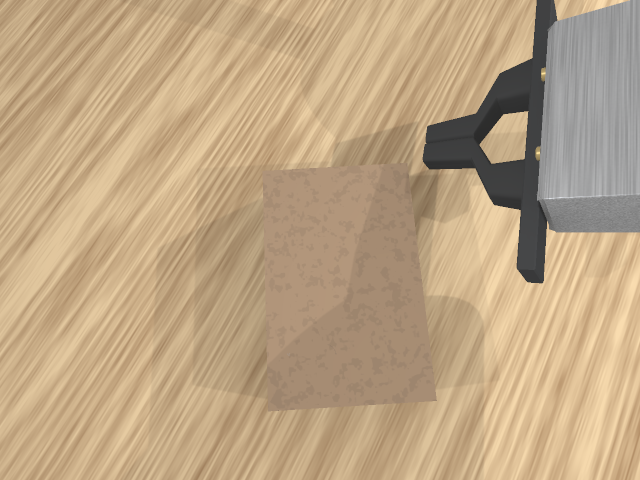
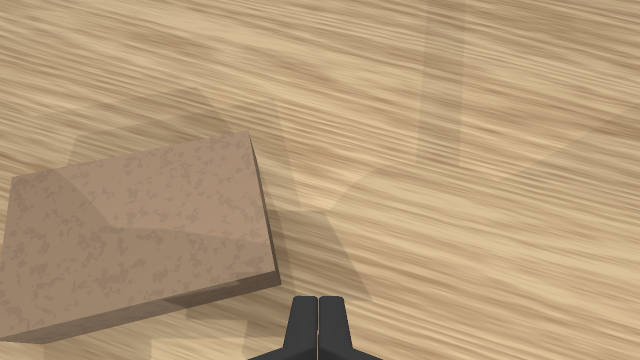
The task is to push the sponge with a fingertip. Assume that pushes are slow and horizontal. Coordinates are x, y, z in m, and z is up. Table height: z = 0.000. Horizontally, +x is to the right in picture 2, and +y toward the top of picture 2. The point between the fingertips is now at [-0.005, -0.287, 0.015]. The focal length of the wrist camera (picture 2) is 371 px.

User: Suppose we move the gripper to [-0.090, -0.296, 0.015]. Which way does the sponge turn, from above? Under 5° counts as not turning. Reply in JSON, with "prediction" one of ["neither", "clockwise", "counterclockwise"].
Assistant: {"prediction": "neither"}

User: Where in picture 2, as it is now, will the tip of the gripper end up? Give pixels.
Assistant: [88, 330]

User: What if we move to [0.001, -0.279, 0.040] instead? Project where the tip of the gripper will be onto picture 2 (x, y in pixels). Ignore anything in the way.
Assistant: [337, 270]

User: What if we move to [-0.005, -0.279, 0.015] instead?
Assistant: [318, 283]
